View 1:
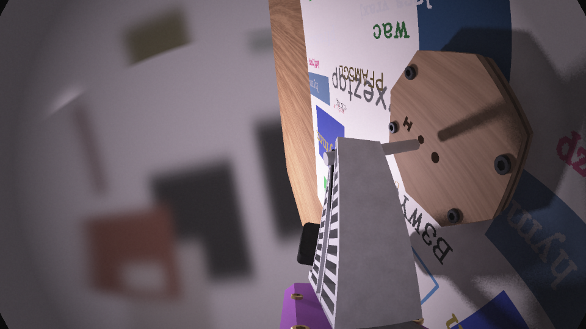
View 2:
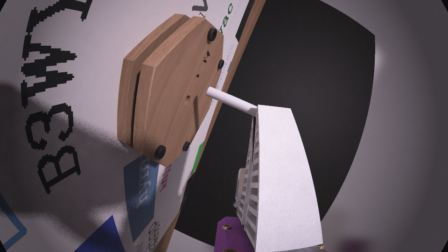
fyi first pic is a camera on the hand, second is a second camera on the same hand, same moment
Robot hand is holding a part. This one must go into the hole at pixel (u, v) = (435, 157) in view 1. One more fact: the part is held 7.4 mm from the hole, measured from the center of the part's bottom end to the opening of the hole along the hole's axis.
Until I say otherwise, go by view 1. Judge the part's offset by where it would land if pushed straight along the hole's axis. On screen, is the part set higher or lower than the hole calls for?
higher
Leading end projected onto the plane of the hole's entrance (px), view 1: (426, 142)
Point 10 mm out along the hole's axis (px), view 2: (205, 107)
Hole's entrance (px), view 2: (187, 100)
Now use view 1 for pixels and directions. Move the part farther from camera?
No
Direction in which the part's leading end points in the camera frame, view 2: [-0.92, -0.40, 0.03]
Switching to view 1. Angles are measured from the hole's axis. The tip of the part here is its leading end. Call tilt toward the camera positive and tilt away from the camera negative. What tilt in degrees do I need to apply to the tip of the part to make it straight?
+4°
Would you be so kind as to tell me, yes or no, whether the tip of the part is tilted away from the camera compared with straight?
Yes
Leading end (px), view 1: (416, 144)
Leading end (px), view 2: (208, 91)
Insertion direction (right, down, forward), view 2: [-0.92, -0.38, 0.11]
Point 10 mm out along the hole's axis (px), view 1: (420, 161)
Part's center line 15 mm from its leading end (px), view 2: (236, 102)
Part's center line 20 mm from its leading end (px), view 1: (382, 149)
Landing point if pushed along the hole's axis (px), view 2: (195, 86)
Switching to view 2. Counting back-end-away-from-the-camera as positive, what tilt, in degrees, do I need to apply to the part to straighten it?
-5 degrees
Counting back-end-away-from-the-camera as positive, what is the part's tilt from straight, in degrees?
5 degrees
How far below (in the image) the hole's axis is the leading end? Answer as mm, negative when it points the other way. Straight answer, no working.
-8.0
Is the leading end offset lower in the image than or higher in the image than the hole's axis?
Higher
